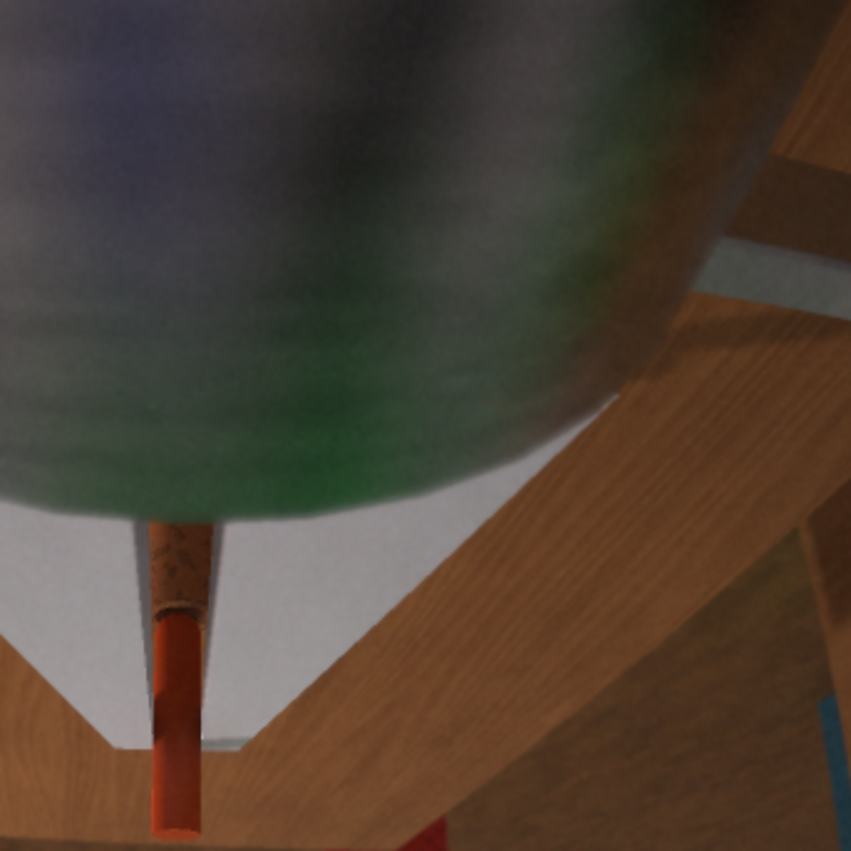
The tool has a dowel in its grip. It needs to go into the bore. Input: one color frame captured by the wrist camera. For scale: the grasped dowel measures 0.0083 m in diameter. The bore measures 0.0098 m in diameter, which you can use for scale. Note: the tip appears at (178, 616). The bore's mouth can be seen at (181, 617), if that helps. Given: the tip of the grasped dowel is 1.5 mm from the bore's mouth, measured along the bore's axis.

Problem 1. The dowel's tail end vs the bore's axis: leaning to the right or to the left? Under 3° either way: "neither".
neither
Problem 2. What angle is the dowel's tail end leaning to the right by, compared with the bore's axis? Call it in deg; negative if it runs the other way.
0.4
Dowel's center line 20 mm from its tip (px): (177, 720)
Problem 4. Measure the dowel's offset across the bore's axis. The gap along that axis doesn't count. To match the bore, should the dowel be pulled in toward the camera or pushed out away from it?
Pushed out
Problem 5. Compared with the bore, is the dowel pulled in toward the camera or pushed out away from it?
Pulled in
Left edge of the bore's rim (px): (155, 616)
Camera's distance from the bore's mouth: 19.4 cm
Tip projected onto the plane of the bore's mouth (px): (178, 608)
